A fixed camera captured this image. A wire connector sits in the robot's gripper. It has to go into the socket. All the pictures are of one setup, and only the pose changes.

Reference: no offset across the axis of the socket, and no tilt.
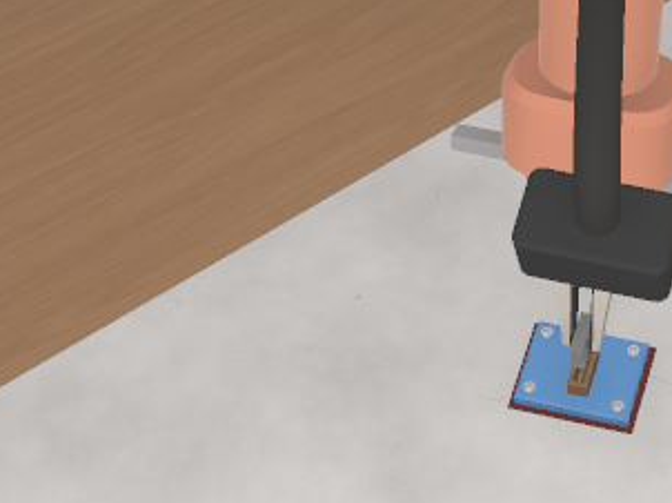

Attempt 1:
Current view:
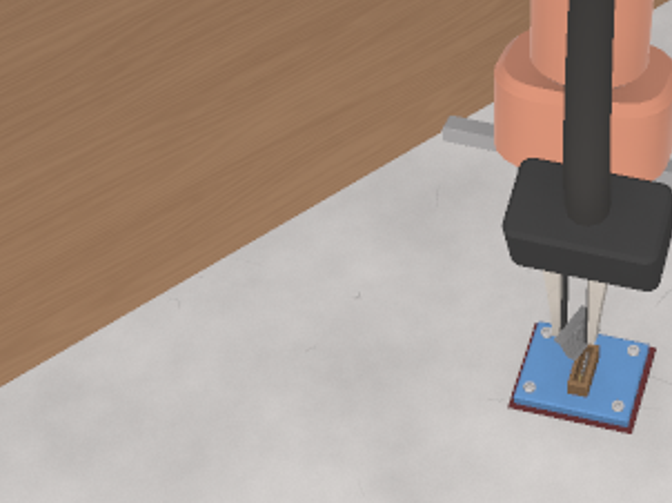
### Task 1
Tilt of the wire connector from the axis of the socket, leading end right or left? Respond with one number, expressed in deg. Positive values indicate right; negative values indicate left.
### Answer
17
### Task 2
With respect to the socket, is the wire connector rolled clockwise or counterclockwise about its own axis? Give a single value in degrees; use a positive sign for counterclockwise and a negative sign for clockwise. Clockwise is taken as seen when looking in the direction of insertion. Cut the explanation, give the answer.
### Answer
-24
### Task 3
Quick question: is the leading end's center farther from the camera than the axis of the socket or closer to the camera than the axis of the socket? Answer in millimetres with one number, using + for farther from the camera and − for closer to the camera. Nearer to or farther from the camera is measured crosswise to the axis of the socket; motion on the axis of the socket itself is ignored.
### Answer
2.6
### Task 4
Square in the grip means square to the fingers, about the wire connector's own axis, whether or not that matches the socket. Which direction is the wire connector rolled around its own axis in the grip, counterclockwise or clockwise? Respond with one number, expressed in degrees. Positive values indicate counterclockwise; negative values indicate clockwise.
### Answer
-24

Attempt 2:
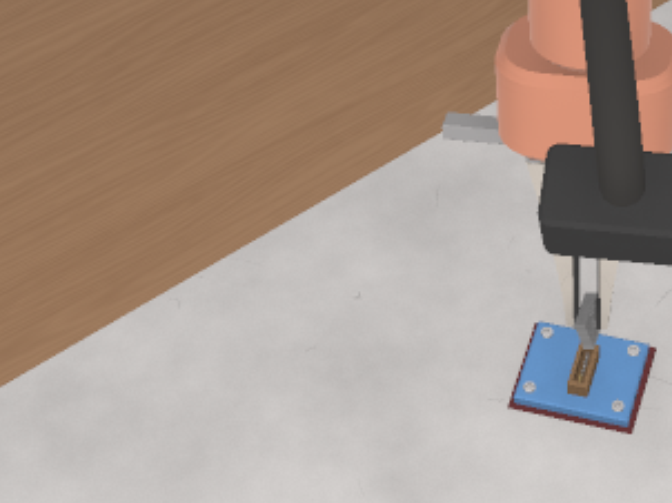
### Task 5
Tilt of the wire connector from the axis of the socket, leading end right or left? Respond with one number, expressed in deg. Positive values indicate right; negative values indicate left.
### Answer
13
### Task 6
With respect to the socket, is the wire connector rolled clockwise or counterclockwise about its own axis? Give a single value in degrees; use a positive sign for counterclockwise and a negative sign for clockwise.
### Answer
1
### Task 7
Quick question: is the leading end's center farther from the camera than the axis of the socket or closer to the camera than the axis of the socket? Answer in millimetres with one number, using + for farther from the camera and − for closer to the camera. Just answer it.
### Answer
2.5
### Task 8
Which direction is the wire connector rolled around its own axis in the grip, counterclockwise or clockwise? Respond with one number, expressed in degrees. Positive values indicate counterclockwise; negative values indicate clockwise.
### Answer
-8

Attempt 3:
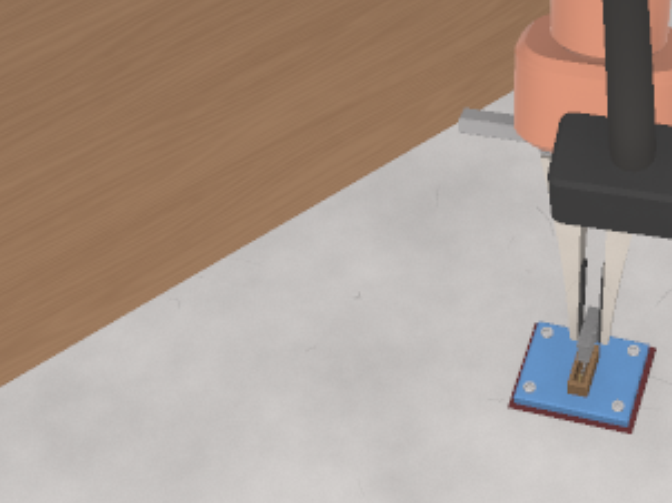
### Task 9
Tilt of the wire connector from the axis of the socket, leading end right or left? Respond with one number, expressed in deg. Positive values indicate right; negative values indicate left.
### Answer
-2
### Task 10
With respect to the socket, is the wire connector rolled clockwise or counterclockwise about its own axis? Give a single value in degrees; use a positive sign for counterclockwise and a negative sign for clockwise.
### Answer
-1
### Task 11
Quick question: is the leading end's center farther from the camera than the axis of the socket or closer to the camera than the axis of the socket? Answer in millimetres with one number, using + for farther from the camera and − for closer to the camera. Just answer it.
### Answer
-1.1
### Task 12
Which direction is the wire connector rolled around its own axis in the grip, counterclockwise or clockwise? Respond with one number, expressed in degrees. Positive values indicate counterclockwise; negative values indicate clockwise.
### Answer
-5

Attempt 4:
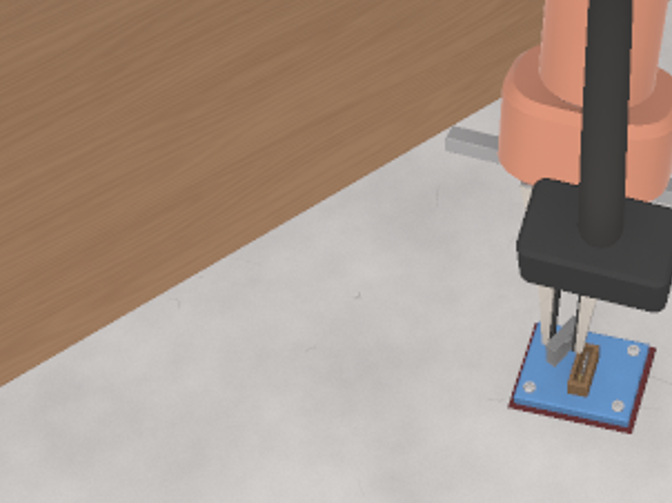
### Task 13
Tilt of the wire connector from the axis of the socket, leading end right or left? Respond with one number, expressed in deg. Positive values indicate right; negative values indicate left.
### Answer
-3
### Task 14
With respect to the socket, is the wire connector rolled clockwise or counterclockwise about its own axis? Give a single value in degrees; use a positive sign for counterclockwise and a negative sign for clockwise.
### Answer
-23
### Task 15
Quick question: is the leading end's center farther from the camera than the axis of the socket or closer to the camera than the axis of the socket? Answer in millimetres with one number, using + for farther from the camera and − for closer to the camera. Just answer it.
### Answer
5.8
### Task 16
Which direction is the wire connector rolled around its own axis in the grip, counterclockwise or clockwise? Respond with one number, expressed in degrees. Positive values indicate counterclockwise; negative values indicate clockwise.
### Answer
-23

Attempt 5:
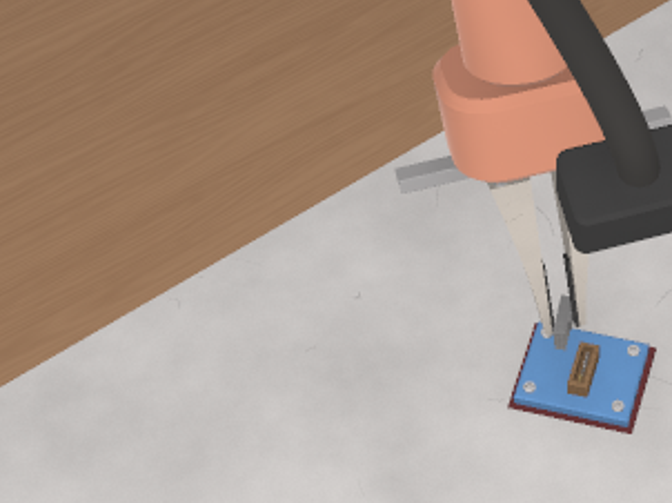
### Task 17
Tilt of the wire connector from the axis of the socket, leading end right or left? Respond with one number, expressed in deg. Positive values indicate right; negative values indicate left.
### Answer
0
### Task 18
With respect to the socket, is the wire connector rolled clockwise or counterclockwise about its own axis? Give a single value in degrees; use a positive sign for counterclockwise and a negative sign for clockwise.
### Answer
4
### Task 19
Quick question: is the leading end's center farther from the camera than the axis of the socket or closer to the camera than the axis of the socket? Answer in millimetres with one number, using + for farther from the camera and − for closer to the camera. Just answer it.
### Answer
14.4
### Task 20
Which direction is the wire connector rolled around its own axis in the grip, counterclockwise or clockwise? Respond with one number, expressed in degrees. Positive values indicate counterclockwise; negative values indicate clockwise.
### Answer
-27
